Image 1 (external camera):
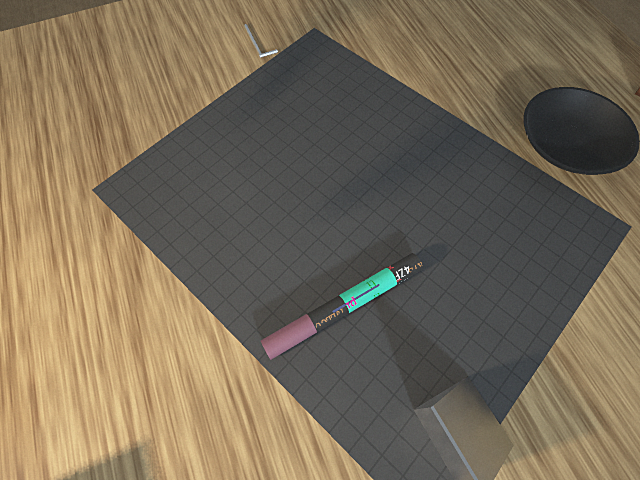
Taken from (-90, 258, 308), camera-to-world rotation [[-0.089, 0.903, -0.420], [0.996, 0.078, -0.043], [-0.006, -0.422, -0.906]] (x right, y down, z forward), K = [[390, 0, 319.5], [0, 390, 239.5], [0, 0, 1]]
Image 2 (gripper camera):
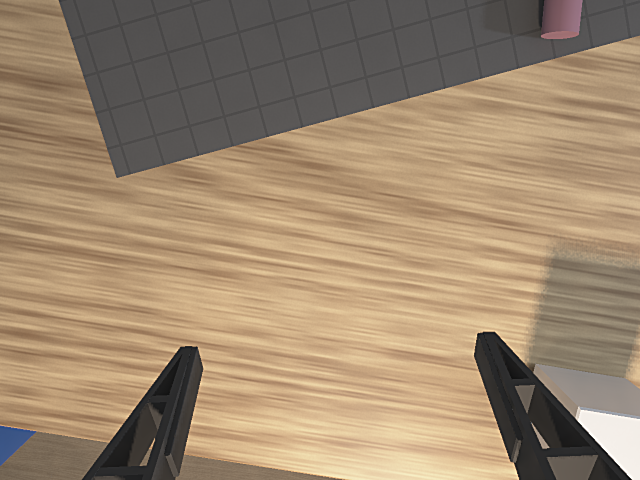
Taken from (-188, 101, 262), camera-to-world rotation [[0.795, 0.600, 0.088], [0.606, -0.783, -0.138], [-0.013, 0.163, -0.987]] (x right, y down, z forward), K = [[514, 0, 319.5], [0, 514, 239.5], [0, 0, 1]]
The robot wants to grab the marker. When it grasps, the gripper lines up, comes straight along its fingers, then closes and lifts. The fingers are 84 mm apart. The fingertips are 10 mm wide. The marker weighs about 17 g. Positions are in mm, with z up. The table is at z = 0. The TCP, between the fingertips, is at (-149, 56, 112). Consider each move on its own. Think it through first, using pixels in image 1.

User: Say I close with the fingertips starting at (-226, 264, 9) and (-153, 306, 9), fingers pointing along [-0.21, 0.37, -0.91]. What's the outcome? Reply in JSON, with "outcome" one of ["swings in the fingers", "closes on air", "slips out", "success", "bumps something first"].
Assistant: Open fingertips: (343, 244) and (393, 336)
Their height above the table: 9 mm
Way in: clear.
The fingers overlap it by 10 mm from their tips.
Width at the pads: 16 mm
Once gripped, the pads press on it about 10° from head-on.
Weight: about 17 g
Center of mass: (344, 304)
The pads can hold that.
Answer: {"outcome": "success"}

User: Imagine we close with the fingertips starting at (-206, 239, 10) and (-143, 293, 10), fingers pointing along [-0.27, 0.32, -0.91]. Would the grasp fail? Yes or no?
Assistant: Open fingertips: (311, 263) and (376, 349)
Their height above the table: 10 mm
Way in: clear.
The fingers overlap it by 9 mm from their tips.
Width at the pads: 15 mm
Once gripped, the pads press on it about 10° from head-on.
Weight: about 17 g
Center of mass: (344, 304)
The pads can hold that.
Answer: No

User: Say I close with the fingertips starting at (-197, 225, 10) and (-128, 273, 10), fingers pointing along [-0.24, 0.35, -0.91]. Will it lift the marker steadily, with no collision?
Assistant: Open fingertips: (294, 272) and (348, 366)
Their height above the table: 10 mm
Way in: clear.
The fingers overlap it by 9 mm from their tips.
Width at the pads: 15 mm
Once gripped, the pads press on it head-on.
Weight: about 17 g
Center of mass: (344, 304)
The pads can hold that.
Answer: Yes

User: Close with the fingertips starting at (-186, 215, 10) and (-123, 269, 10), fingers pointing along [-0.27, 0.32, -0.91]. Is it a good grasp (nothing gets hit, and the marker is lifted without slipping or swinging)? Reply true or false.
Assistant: Open fingertips: (279, 284) and (342, 374)
Their height above the table: 10 mm
Way in: clear.
The fingers overlap it by 9 mm from their tips.
Width at the pads: 15 mm
Once gripped, the pads press on it about 5° from head-on.
Weight: about 17 g
Center of mass: (344, 304)
The pads can hold that.
Answer: true

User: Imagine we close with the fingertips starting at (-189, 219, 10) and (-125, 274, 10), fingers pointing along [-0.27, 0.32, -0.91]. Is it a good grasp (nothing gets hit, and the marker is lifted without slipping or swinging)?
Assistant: Open fingertips: (285, 281) and (348, 371)
Their height above the table: 10 mm
Way in: clear.
The fingers overlap it by 9 mm from their tips.
Width at the pads: 15 mm
Once gripped, the pads press on it about 5° from head-on.
Weight: about 17 g
Center of mass: (344, 304)
The pads can hold that.
Answer: Yes

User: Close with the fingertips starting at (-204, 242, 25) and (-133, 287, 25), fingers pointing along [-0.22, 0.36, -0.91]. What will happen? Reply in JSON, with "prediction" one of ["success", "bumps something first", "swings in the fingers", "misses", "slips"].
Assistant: Open fingertips: (315, 259) and (369, 358)
Their height above the table: 25 mm
Way in: clear.
Between the pads: nothing. They close 8 mm short of it.
Answer: {"prediction": "misses"}
